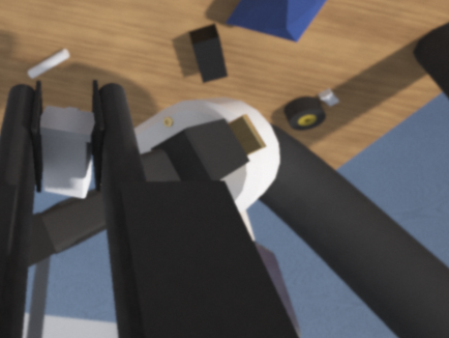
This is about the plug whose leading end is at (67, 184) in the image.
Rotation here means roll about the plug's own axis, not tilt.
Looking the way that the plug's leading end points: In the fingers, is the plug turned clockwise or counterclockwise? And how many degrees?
Clockwise, 15°
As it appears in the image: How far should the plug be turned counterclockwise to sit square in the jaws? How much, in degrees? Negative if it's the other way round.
15
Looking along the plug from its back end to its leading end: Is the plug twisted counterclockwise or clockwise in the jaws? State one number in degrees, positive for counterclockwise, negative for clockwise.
-15
